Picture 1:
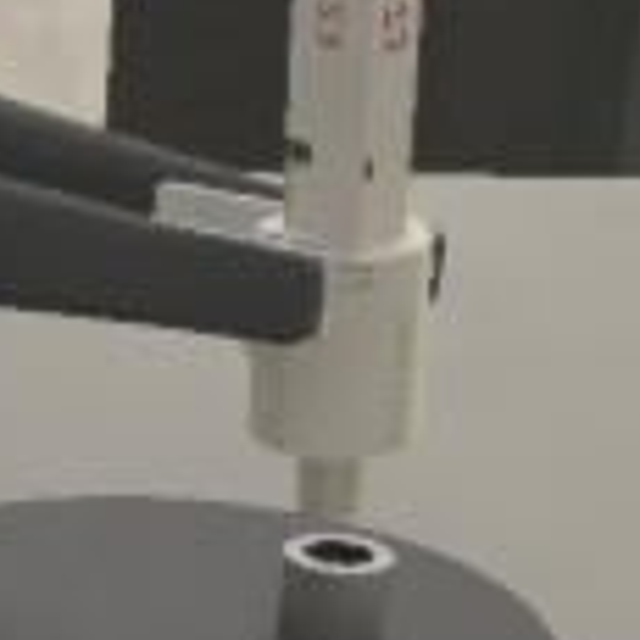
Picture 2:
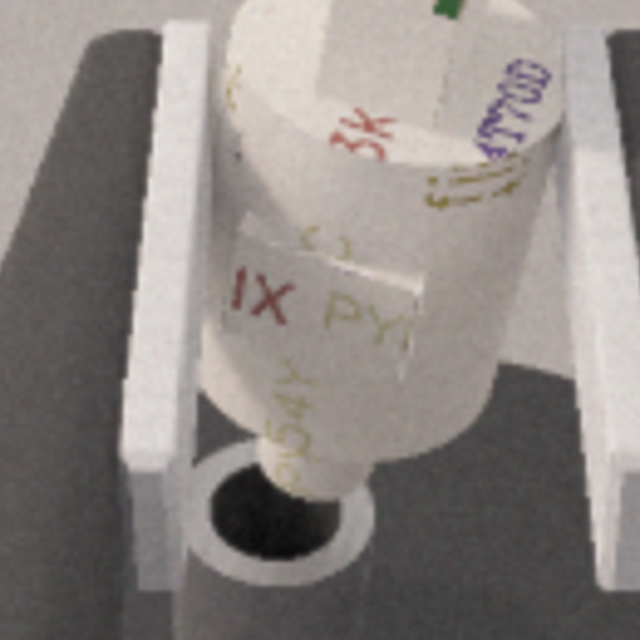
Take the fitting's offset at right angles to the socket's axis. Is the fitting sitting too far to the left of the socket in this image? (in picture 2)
No
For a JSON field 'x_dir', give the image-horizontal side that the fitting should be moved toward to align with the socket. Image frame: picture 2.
left
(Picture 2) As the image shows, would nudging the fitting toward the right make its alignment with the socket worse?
Yes
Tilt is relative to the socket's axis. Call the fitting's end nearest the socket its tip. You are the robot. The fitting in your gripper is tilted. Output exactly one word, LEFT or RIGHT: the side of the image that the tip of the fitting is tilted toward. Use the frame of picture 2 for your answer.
LEFT
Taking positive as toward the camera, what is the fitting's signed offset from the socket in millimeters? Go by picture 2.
+0.7 mm
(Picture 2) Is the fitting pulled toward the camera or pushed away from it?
pulled
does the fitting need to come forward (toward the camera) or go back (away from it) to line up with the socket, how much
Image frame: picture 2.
back, 0.7 mm
